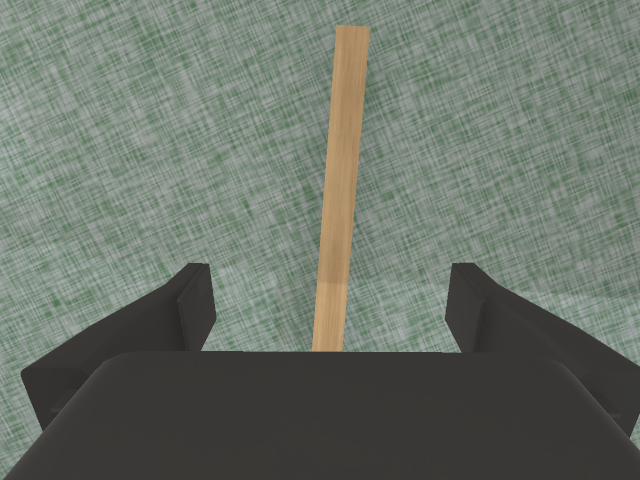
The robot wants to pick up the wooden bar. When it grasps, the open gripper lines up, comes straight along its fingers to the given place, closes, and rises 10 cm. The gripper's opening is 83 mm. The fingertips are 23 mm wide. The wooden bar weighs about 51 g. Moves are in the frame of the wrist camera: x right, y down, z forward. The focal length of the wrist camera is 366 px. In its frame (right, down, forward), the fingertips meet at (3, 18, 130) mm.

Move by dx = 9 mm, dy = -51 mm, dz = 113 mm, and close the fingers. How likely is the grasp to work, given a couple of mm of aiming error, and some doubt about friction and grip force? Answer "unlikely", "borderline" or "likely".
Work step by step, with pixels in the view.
Open fingertips: (276, 191) and (401, 190)
Their height above the table: 11 mm
Way in: clear.
The fingers overlap it by 13 mm from their tips.
Width at the pads: 21 mm
Once gripped, the pads press on it head-on.
Weight: about 51 g
Center of mass: (338, 200)
The pads can hold that.
Answer: likely
